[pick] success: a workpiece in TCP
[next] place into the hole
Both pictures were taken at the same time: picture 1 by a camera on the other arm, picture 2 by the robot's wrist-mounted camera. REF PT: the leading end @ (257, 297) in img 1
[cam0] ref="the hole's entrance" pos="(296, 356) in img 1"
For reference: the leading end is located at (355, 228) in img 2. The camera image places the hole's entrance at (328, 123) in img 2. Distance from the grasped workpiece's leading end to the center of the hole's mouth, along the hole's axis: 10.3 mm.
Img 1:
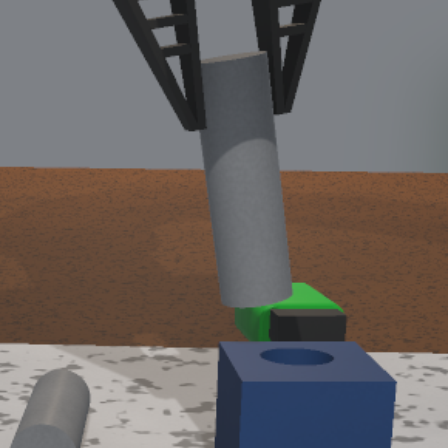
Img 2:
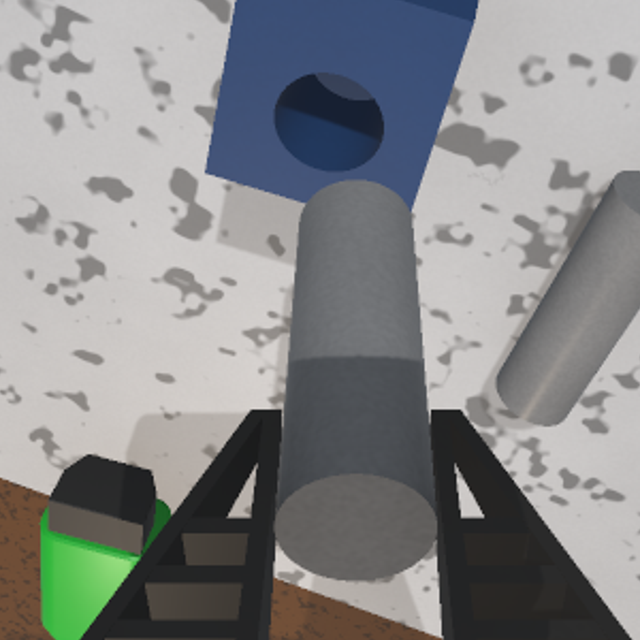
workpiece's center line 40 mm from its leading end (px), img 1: (232, 90)
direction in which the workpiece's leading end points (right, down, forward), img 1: [0.15, 0.92, 0.36]
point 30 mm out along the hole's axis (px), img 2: (271, 261)
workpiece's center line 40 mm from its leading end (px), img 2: (355, 477)
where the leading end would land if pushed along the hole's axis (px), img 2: (369, 184)
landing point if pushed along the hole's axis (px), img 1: (254, 348)

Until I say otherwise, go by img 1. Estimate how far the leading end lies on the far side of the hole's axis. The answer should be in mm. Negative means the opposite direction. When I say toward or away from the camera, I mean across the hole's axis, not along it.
5.7

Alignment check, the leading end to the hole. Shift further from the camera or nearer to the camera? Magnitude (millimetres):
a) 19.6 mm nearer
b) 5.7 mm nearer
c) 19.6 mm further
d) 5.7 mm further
b

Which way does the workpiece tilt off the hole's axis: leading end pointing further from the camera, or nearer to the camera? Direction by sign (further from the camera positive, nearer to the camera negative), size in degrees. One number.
4

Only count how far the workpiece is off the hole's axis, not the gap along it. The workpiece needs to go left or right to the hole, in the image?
Right

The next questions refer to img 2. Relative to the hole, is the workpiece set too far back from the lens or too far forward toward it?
Too far back from the lens, 6.6 mm.
